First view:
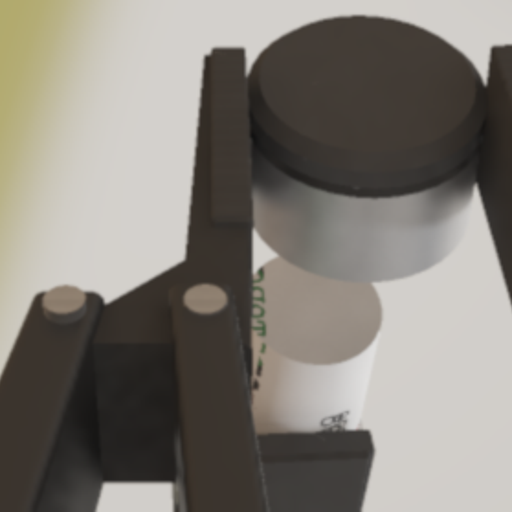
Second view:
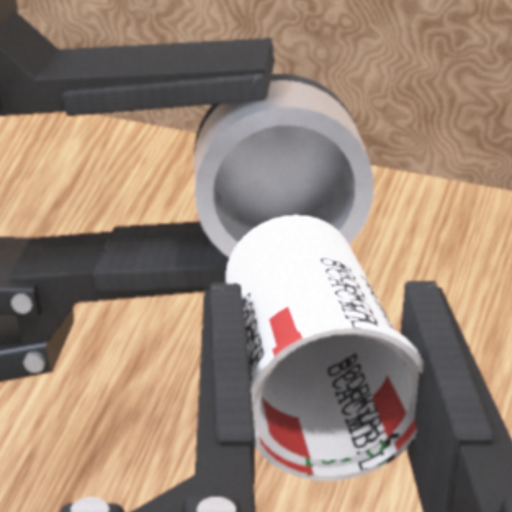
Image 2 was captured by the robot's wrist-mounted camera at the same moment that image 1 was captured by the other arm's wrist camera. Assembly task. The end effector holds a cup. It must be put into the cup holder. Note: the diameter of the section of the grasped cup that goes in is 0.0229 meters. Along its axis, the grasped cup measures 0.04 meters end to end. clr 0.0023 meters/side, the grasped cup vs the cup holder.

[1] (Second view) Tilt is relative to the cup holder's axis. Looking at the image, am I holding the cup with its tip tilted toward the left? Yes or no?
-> Yes
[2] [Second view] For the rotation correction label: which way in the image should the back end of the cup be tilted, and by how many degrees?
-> Left, 5°
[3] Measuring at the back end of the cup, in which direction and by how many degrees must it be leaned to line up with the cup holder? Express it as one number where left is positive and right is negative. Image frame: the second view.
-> +5°
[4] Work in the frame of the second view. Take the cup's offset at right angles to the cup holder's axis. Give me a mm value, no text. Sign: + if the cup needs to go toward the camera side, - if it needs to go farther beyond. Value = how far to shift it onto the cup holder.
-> 5.6
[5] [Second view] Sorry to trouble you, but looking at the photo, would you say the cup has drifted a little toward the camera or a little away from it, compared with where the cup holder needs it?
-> away
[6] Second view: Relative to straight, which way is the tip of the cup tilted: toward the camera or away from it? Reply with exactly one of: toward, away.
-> toward
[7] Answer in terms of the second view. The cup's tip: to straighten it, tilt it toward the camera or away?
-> Away, by 5°.
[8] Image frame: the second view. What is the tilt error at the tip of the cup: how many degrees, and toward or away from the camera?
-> 5° toward the camera
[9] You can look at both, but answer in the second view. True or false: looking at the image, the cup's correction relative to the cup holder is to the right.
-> True
